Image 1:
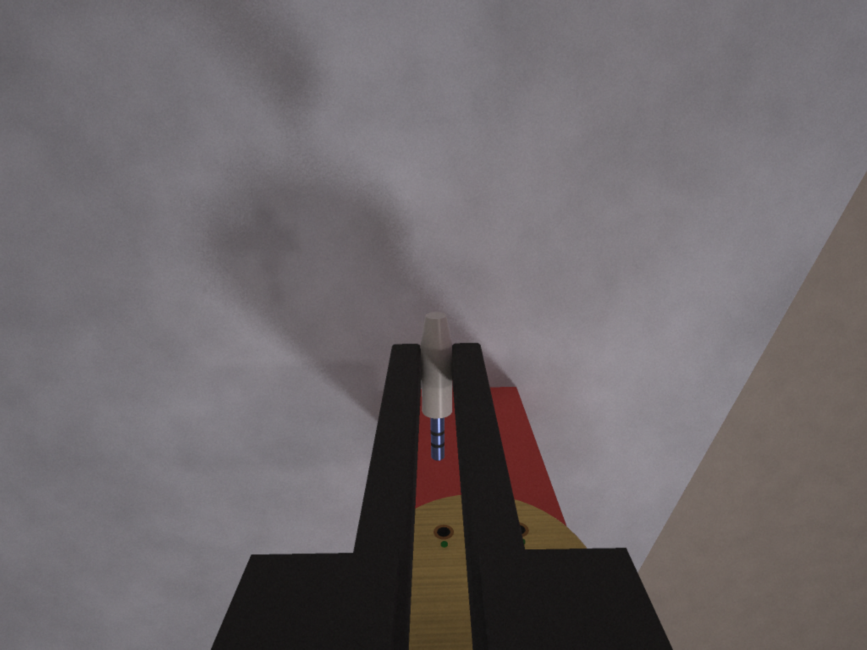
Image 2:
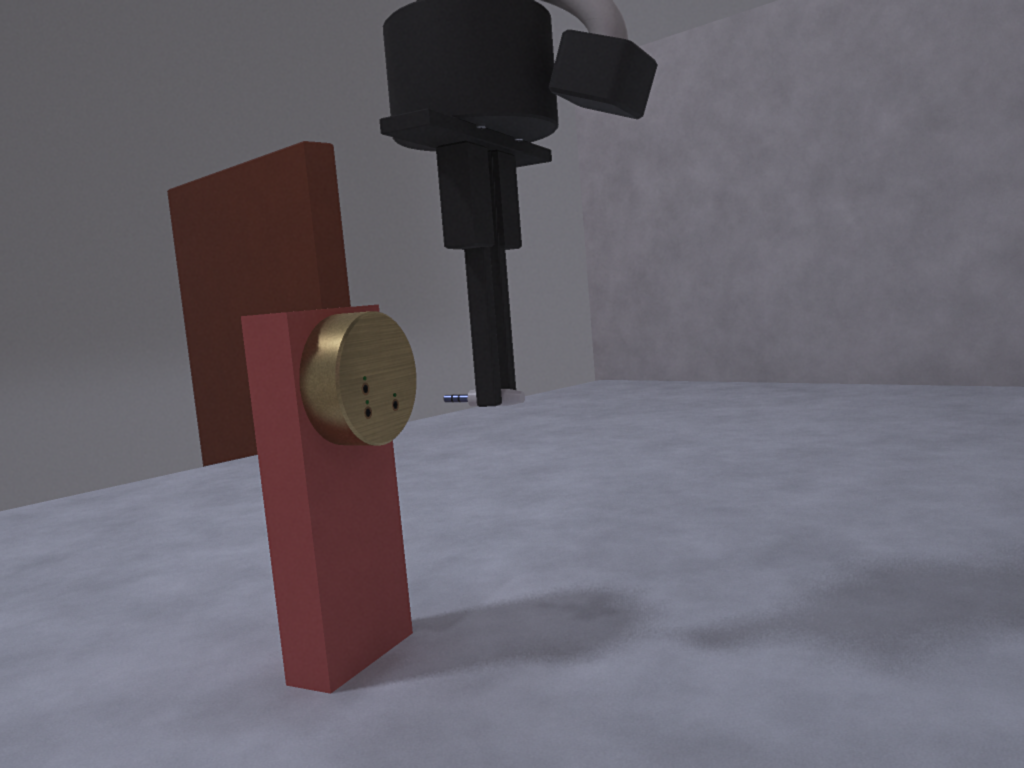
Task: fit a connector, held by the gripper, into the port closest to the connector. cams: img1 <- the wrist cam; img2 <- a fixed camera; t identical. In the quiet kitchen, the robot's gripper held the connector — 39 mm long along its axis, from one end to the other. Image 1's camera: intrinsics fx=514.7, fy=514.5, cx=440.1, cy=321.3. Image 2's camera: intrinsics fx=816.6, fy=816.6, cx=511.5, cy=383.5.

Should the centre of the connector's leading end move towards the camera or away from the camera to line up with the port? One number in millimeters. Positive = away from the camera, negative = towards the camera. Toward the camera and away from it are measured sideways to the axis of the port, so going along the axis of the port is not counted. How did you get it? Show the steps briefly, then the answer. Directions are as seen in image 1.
Image 1: tip at (437, 458), port at (443, 531)
Image 2: tip at (444, 398), port at (395, 404)
Let g be the gap along the axis, d the offset away from image 1's camera, and s the offset to the right in image 1
s ≈ -1.3 mm
In image 1 it looks 17.7 mm out along the axis: 0.73 g + 0.68 d = 17.7
In image 2 it looks -2.4 mm across the axis (down is positive): 0.99 d + 0.13 s = -2.4
Solving: g = 26.3 mm, d = -2.3 mm
Answer: 2.3
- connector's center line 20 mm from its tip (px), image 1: (436, 389)
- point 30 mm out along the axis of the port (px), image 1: (442, 440)
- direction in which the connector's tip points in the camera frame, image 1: [0.01, 0.94, 0.35]
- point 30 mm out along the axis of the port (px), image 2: (450, 403)
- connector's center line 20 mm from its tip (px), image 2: (483, 397)
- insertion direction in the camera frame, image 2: [-0.89, 0.03, 0.45]
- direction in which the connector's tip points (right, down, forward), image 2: [-0.89, 0.03, 0.45]
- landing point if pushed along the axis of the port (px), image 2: (396, 399)
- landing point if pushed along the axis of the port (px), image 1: (439, 538)

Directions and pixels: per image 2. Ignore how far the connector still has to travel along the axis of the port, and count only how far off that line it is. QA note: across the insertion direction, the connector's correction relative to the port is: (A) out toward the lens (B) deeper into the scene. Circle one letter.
A
